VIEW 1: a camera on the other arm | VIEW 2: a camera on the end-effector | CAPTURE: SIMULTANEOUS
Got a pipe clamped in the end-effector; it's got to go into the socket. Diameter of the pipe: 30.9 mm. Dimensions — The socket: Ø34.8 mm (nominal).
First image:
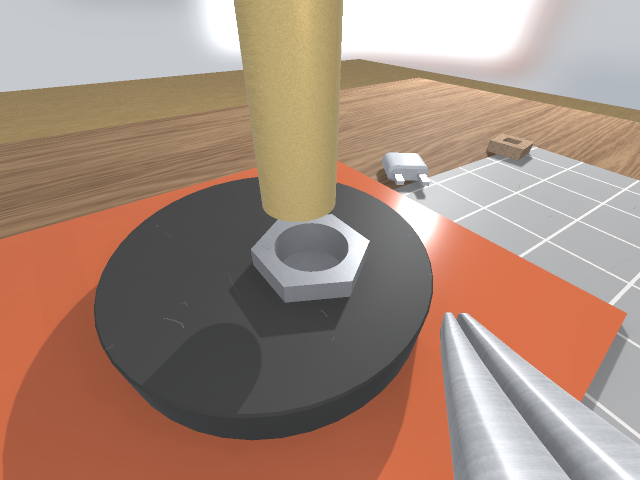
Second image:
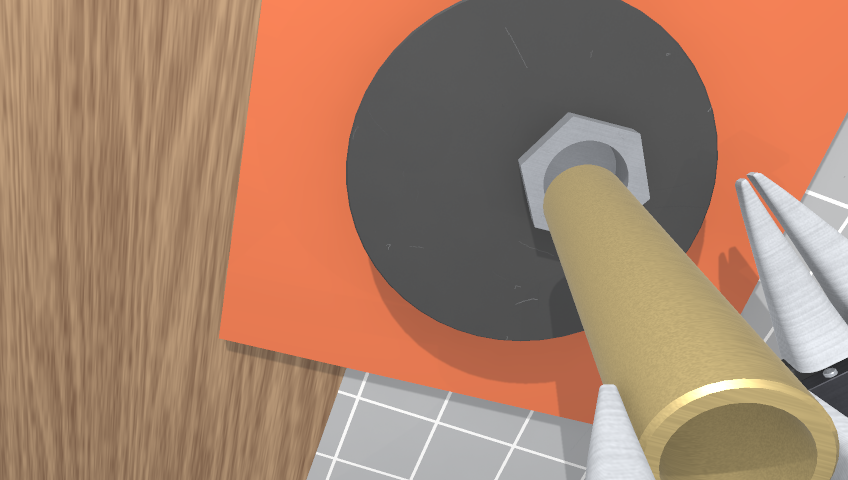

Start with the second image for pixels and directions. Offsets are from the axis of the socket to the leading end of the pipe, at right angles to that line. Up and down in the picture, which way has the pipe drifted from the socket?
Down

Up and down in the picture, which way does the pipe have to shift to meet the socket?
Up

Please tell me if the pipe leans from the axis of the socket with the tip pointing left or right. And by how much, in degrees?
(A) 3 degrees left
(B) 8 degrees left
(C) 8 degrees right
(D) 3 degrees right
D

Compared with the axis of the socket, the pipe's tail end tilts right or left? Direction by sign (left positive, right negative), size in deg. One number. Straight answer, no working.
3

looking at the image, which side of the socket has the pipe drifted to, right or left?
left

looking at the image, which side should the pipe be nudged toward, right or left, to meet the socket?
right

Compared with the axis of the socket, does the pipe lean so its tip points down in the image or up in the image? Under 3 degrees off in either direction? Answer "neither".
neither

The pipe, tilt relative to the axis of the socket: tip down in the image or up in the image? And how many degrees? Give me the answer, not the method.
Down, 1 degree
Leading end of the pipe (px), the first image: x=299, y=201
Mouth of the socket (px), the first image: x=311, y=245
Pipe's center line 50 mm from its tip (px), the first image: x=292, y=62
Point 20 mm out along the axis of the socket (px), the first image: x=311, y=209
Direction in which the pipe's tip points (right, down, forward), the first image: [0.00, 0.80, 0.60]
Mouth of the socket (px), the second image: x=585, y=182
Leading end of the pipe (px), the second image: x=584, y=204
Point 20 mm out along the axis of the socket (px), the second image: x=597, y=197
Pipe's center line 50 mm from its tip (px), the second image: x=613, y=254
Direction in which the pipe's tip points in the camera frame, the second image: [0.08, -0.36, 0.93]
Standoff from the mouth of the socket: 23 mm
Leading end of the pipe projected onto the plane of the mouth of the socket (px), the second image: x=572, y=187
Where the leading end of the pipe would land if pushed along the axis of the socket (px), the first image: x=300, y=242

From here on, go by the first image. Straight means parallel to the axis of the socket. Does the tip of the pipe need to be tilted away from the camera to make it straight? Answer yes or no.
yes

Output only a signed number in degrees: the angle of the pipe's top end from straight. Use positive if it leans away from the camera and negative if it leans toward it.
2
